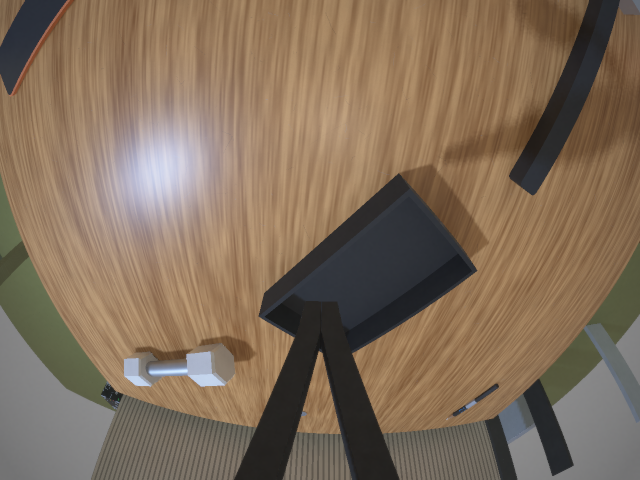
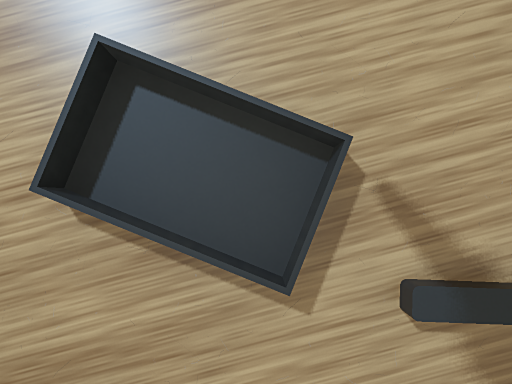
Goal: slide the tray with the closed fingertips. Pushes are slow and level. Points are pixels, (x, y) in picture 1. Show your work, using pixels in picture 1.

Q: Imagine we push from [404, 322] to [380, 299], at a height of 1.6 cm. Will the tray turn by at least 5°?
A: Center of mass: [364, 280]
The line of the push goes through the center of mass.
That leaves almost no lever to turn it.
Answer: No.
